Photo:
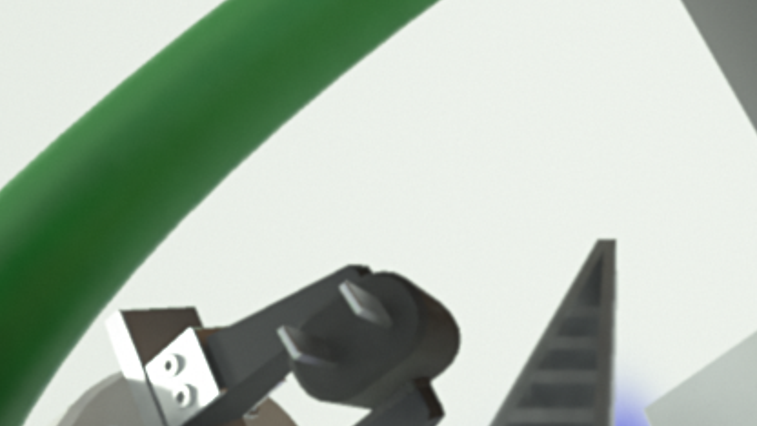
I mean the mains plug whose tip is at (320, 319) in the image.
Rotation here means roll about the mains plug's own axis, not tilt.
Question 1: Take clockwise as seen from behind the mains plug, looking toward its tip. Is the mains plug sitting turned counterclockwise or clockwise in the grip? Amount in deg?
5.0° clockwise
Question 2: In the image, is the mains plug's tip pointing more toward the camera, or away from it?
Toward
